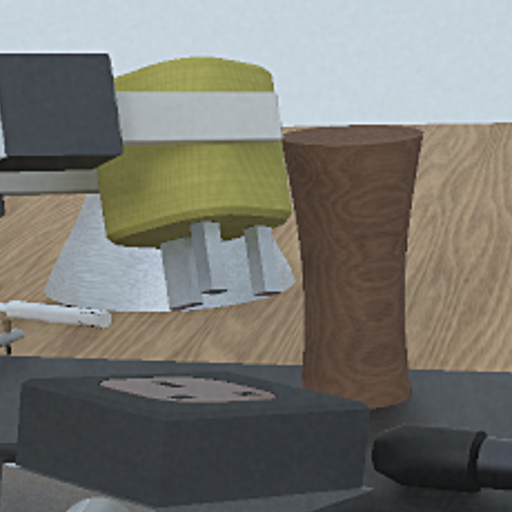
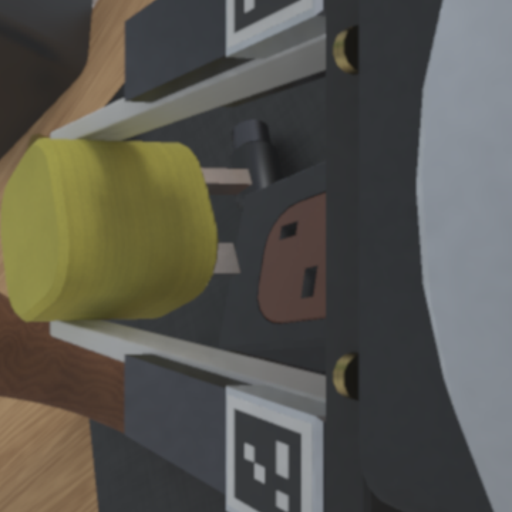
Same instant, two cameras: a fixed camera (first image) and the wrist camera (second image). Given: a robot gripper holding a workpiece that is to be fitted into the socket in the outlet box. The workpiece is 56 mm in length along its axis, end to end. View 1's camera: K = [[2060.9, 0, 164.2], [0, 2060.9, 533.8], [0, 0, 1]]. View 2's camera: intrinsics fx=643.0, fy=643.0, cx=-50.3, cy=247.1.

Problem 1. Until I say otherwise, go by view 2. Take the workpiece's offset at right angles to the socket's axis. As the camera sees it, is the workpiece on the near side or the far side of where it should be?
the far side
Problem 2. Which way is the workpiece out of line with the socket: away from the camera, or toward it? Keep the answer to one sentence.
It is out of line away from the camera.
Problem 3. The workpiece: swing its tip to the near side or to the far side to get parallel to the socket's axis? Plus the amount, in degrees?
Near side, 8 degrees
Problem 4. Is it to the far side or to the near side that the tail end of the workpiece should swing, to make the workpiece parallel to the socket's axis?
Far side
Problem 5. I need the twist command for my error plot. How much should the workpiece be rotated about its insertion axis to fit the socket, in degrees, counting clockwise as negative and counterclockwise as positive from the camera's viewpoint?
-10°
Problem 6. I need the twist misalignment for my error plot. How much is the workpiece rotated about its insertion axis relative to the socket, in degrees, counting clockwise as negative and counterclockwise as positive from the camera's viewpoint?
10°
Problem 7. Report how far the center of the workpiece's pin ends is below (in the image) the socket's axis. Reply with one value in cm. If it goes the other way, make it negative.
0.2
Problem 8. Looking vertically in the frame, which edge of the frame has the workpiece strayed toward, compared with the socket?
The bottom edge
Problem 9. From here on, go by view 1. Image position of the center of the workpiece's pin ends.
[210, 301]
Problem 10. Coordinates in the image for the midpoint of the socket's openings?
[188, 389]
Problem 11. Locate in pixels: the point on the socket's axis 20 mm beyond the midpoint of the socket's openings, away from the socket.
[195, 308]
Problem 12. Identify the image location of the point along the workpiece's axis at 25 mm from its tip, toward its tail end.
[196, 202]
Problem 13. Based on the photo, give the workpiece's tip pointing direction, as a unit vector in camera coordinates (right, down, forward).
[0.14, 0.99, -0.02]
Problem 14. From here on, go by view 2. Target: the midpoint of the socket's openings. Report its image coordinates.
[313, 254]
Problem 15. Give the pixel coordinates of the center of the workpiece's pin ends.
[226, 233]
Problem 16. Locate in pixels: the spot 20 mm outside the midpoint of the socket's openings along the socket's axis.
[245, 230]
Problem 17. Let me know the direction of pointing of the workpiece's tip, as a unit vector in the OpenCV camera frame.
[0.98, 0.00, 0.21]
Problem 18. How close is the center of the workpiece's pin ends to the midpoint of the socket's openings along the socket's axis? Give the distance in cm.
2.2 cm
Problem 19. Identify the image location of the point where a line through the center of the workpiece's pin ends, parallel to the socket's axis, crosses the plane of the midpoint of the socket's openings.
[298, 259]
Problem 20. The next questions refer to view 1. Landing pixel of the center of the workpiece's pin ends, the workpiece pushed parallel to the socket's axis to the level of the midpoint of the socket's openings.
[202, 388]
